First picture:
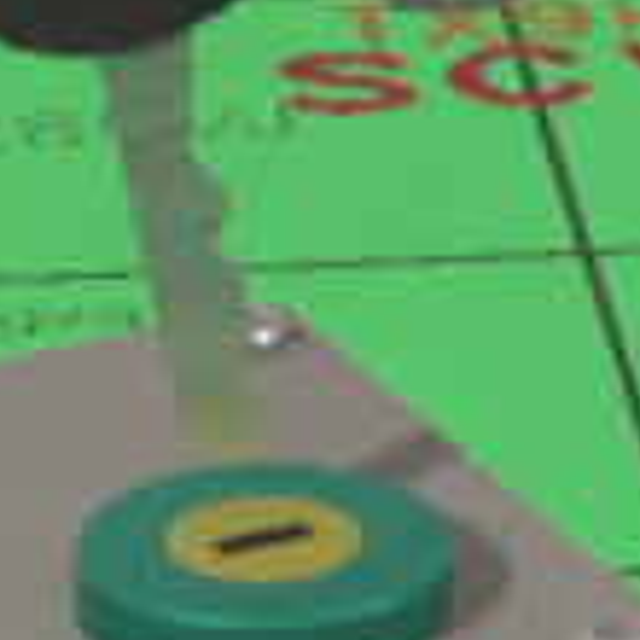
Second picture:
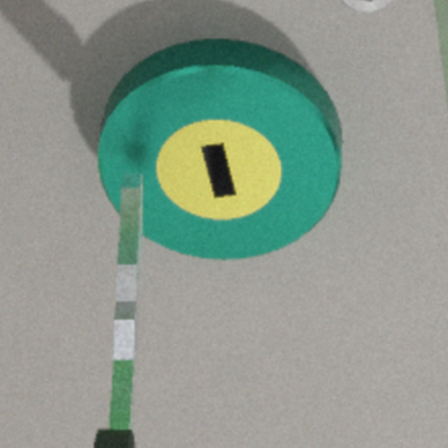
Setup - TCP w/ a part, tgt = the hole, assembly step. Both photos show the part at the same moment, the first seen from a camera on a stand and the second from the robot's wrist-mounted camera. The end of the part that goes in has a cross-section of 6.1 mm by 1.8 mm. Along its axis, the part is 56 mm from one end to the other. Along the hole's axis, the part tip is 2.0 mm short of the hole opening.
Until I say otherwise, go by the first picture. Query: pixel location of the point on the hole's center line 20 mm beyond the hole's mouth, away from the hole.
[265, 245]
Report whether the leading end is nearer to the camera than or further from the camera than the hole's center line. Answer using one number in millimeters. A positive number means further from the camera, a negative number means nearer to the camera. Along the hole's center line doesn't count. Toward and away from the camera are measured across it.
+8.0
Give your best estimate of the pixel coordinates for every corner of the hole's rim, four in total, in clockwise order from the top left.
[209, 543], [303, 522], [319, 535], [224, 557]
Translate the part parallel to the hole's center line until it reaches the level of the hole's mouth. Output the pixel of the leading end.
[237, 485]
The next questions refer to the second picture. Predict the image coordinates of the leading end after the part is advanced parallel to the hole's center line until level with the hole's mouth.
[134, 165]
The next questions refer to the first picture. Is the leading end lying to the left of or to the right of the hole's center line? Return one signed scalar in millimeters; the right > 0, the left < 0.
-1.7
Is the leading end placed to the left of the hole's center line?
yes
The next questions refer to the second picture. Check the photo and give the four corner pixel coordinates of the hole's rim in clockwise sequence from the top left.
[200, 145], [223, 142], [236, 195], [214, 197]
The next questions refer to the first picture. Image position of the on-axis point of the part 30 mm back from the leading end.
[144, 43]
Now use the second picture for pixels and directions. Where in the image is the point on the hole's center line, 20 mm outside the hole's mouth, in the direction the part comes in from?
[206, 314]
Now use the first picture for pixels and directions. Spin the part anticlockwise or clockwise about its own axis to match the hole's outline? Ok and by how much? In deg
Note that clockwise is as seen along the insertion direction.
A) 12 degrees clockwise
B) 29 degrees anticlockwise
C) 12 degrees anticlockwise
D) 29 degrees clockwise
C
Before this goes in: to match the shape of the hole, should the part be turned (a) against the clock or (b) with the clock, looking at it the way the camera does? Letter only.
a
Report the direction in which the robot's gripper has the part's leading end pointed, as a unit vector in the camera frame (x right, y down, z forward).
[0.14, 0.90, 0.41]
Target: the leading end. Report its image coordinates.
[237, 456]
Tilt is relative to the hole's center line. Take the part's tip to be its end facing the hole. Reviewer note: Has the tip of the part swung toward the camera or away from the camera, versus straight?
The tip has swung 5° away from the camera.
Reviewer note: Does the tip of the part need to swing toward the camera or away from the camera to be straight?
The tip needs to swing 5° toward the camera.
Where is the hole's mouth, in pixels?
[264, 539]
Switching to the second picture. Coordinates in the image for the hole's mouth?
[218, 170]
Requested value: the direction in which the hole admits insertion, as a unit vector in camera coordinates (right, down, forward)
[0.06, -0.79, 0.61]
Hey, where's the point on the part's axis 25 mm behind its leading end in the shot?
[122, 400]
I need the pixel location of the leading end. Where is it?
[133, 178]
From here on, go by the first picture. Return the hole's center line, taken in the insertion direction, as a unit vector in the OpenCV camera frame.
[-0.05, 0.95, 0.31]
